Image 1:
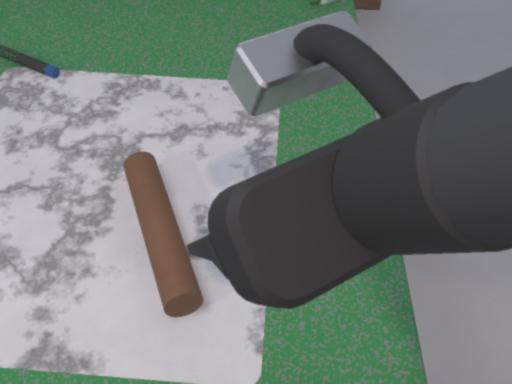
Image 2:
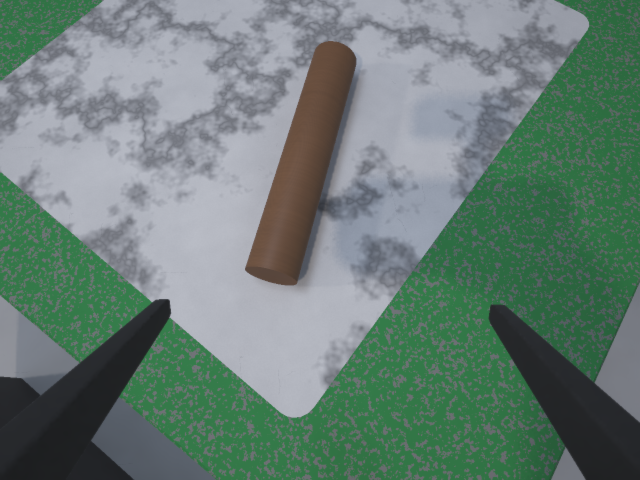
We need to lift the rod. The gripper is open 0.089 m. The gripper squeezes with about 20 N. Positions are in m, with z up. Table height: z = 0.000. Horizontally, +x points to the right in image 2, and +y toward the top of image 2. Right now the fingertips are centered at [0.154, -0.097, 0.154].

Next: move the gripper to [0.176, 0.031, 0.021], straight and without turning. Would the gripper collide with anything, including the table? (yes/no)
yes

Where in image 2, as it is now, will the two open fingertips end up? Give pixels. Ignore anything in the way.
[293, 162] and [424, 163]

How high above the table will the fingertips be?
0.021 m
